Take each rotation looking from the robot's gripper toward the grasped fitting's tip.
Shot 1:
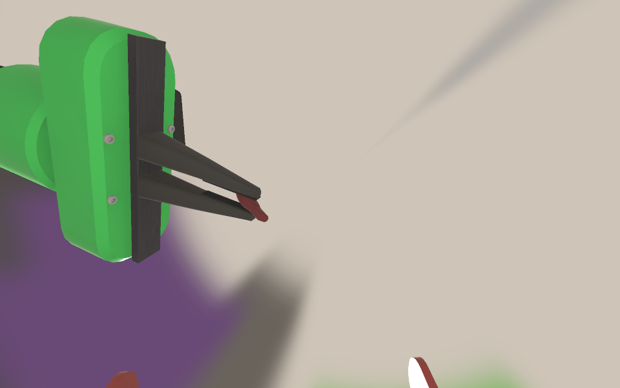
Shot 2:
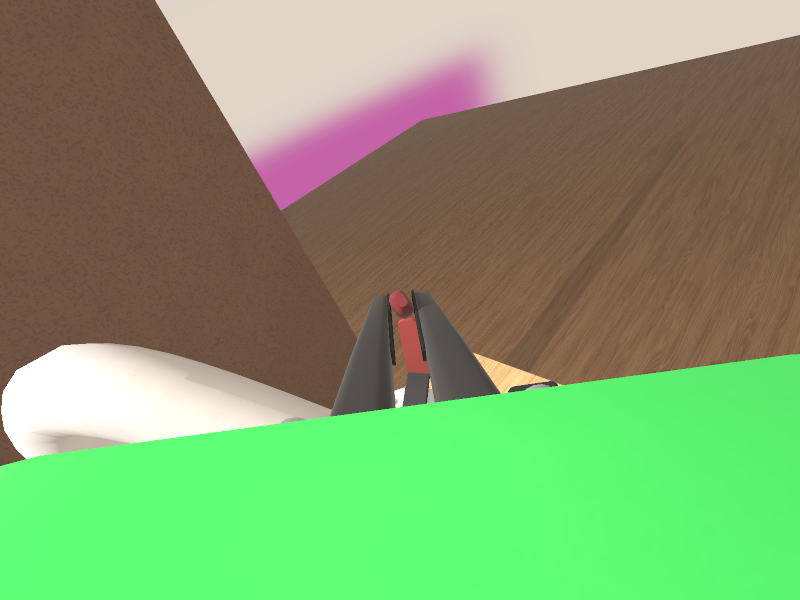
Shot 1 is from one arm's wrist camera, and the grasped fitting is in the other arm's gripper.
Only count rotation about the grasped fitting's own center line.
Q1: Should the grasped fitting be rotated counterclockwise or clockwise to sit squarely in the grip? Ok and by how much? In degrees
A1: 25° clockwise

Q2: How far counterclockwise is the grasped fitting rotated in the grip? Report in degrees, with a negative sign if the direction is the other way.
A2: 25

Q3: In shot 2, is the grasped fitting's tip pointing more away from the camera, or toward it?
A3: away
